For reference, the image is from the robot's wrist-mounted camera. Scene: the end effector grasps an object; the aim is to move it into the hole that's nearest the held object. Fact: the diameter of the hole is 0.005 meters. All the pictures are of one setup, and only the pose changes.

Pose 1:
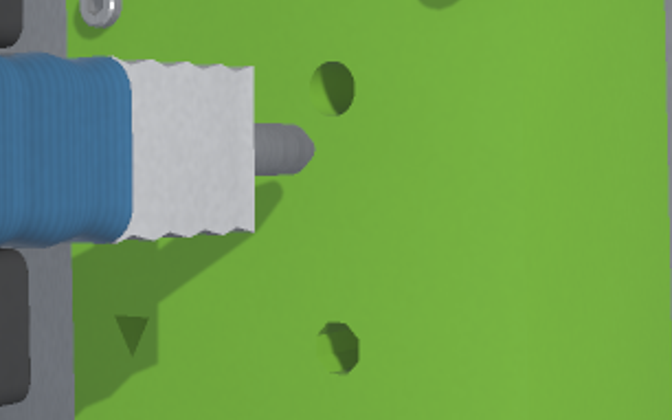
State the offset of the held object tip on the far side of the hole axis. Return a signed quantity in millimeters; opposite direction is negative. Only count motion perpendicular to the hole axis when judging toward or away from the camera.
0

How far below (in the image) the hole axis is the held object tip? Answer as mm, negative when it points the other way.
+5

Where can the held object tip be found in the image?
(304, 149)

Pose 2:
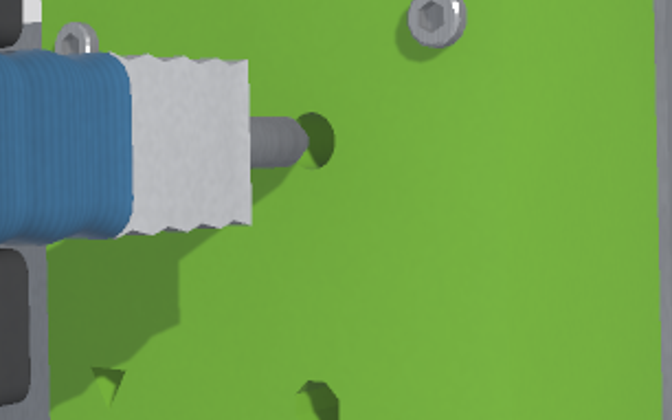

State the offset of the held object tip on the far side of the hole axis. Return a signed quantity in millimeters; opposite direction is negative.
+1

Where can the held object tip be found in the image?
(298, 141)

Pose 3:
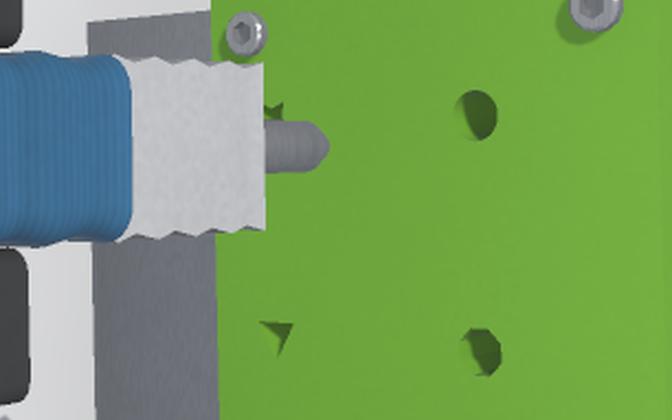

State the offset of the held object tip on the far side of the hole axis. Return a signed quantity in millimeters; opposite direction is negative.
+2

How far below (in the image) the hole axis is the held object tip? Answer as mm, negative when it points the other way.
+3

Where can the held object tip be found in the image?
(319, 146)

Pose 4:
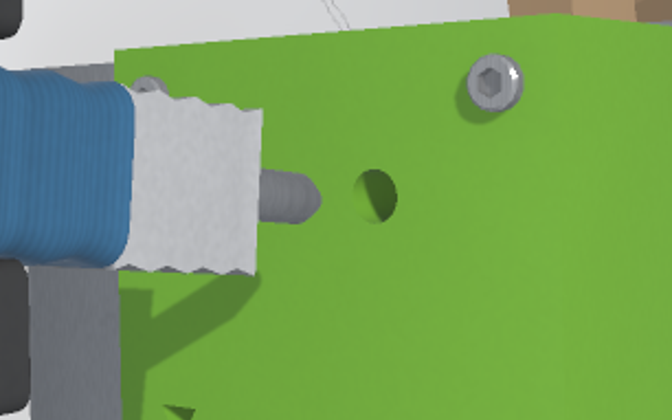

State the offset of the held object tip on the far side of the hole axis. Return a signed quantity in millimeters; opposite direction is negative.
0

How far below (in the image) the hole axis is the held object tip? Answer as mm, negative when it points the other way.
0

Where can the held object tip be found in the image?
(311, 200)

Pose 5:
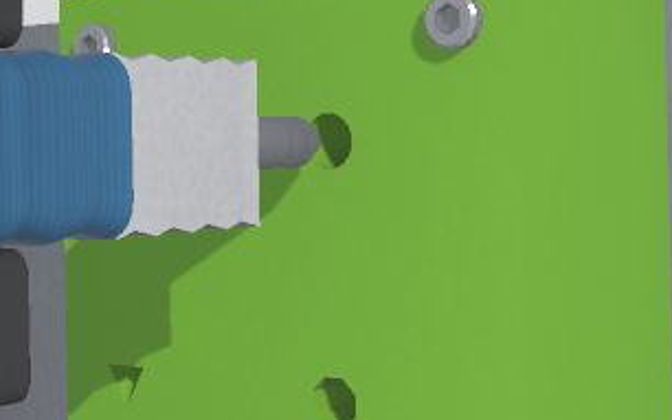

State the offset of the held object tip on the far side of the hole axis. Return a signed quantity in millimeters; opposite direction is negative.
0

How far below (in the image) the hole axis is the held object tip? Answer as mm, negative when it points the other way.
0

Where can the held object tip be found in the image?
(310, 141)

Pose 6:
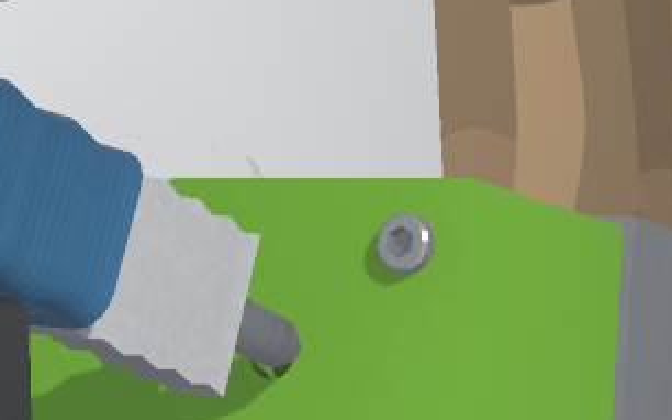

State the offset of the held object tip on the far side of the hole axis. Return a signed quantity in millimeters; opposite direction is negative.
-3

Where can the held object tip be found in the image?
(290, 349)

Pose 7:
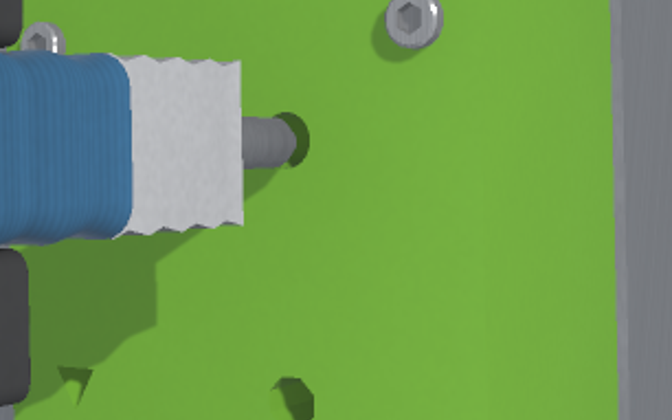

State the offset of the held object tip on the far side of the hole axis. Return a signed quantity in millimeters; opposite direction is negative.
0

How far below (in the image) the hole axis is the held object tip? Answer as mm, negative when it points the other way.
0

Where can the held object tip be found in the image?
(286, 142)

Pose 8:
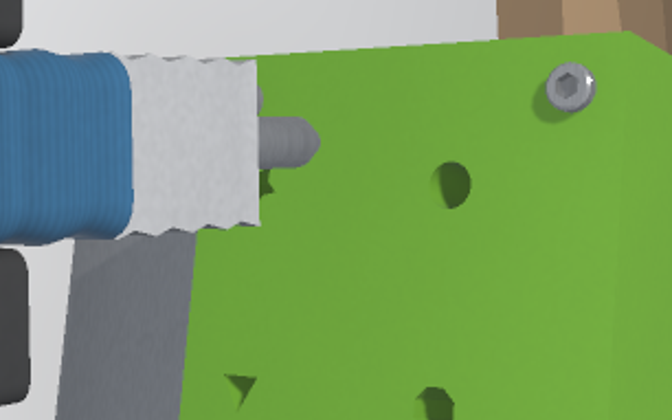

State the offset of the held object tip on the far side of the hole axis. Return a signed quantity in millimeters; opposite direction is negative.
-3

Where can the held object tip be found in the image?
(310, 141)
